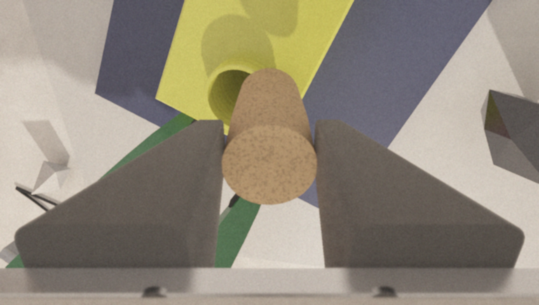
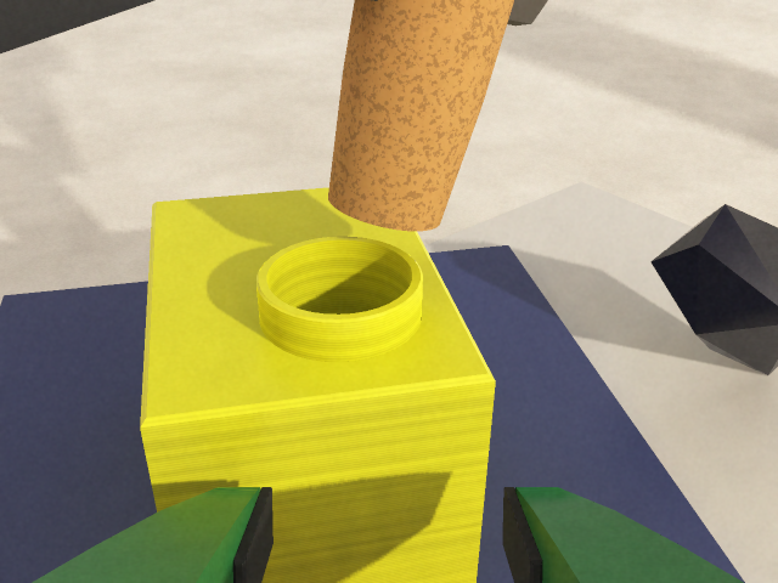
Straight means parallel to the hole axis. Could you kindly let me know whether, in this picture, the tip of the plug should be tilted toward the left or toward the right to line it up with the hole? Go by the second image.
The tip should be tilted toward the right.

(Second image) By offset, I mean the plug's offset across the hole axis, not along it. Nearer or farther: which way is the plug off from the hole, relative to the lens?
Farther

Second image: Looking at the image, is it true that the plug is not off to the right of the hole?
No

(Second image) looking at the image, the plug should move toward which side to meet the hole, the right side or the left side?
the left side

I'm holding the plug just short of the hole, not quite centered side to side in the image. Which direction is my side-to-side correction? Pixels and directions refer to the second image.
Leftward.

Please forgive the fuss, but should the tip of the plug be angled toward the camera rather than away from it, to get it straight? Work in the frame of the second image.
No

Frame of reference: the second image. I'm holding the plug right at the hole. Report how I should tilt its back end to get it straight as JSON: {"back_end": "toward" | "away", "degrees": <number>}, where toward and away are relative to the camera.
{"back_end": "toward", "degrees": 8}
